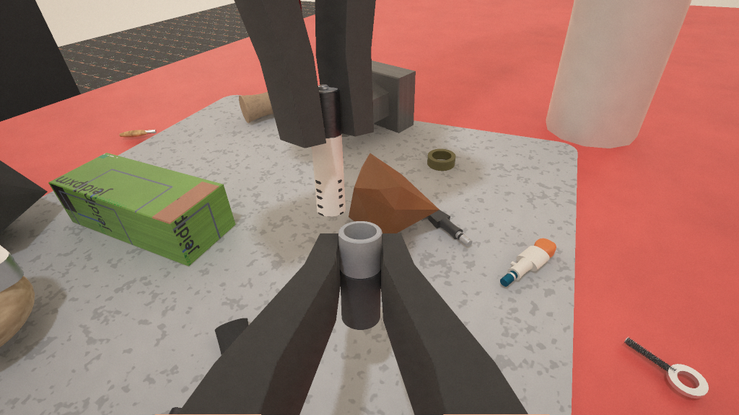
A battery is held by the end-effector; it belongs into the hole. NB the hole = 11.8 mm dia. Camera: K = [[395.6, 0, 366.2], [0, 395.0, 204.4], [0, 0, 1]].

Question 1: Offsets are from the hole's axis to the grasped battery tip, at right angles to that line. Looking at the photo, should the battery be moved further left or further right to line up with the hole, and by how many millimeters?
Further right, 10.2 mm
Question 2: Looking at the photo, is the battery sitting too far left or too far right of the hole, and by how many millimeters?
Too far left, 10.2 mm
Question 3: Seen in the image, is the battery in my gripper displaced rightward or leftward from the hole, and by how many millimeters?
Leftward, 10.2 mm
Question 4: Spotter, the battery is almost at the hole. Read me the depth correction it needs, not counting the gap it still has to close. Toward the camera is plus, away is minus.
+9.0 mm
